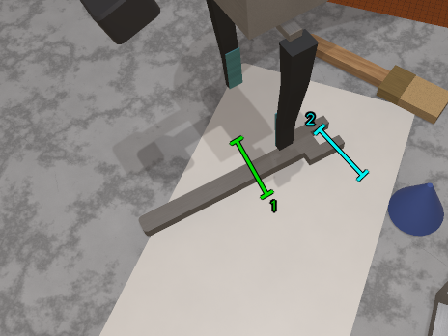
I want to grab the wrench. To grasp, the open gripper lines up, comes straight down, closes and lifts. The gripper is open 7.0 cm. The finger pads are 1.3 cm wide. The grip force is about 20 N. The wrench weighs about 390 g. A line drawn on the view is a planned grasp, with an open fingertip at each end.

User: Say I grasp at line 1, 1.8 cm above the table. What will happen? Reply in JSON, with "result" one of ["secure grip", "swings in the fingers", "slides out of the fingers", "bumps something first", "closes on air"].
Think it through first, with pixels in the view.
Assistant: Open fingertips: (236, 140) and (266, 194)
Way in: clear.
Between the pads: nothing. They close 0.7 cm short of it.
Answer: {"result": "closes on air"}
